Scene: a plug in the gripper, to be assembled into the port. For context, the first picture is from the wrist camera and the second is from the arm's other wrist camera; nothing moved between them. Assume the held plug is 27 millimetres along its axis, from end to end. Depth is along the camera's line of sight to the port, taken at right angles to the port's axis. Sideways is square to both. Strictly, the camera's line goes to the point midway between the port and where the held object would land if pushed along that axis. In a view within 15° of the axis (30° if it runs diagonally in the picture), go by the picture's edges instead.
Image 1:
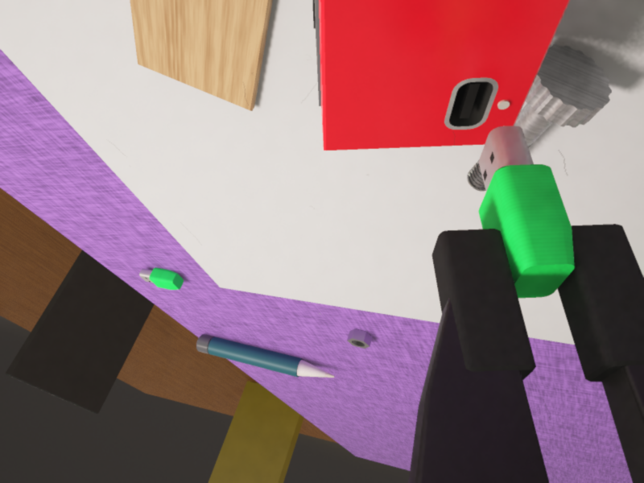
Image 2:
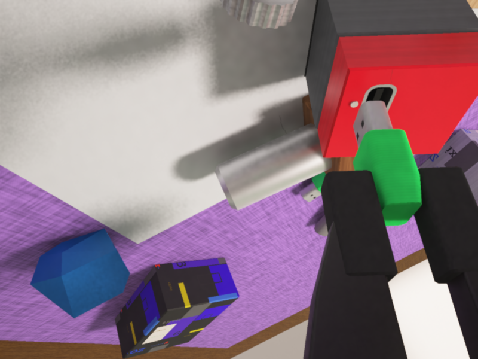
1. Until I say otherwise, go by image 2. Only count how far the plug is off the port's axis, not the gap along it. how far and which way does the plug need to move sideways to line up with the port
2.8 mm right
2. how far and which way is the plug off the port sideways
2.8 mm left
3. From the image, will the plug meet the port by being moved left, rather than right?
No
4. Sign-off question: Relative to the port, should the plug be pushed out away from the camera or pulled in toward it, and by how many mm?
Out away from the camera, 4.9 mm
